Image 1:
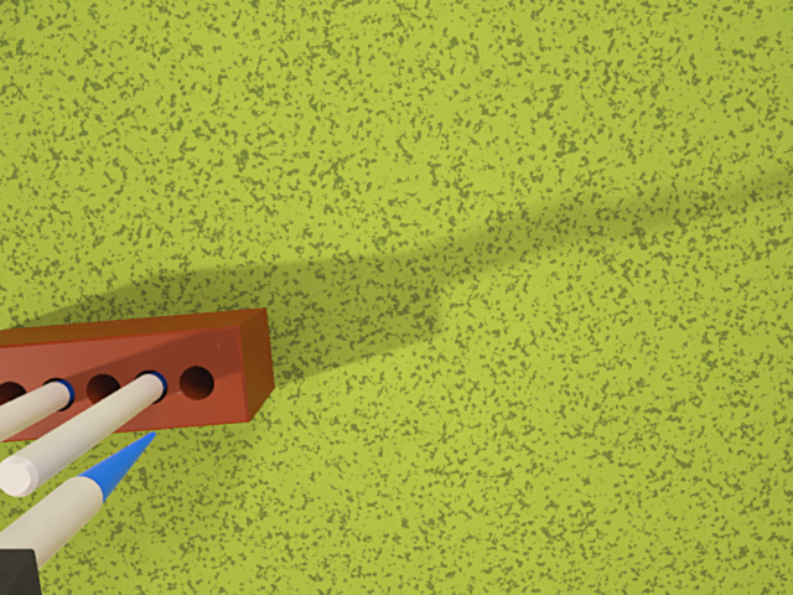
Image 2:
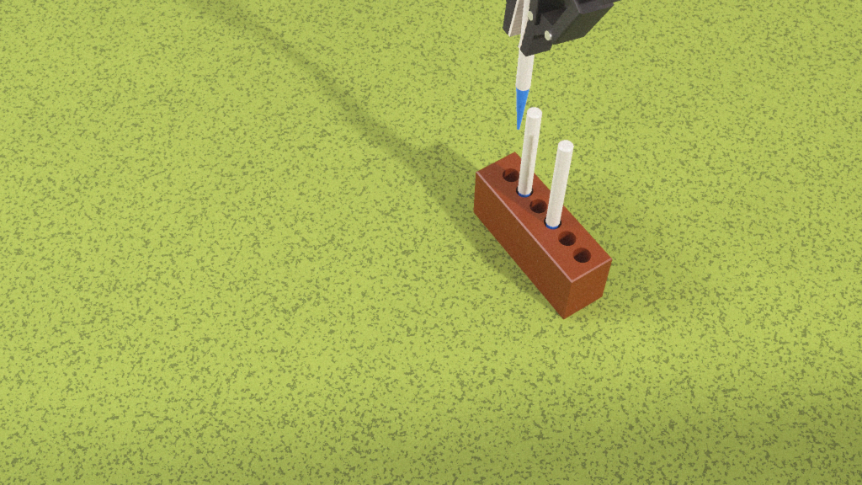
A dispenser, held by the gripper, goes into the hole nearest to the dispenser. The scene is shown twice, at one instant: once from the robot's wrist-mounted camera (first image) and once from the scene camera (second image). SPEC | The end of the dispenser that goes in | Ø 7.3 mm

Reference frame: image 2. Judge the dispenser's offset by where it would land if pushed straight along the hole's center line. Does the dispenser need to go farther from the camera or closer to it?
Closer to the camera, by 2.6 mm.

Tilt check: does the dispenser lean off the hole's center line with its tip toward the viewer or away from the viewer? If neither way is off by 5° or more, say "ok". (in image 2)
ok
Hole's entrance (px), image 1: [196, 383]
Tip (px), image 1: [152, 434]
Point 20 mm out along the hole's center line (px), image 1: [173, 402]
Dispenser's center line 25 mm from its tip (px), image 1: [105, 476]
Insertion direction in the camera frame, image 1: [0.00, -0.11, 0.99]
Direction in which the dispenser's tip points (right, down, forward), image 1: [0.00, -0.11, 0.99]
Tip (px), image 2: [518, 128]
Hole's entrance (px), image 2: [511, 175]
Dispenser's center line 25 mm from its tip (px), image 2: [521, 98]
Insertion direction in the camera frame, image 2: [0.00, 0.56, 0.83]
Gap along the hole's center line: 38.7 mm
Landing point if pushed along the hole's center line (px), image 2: [513, 172]
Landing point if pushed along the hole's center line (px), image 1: [201, 391]
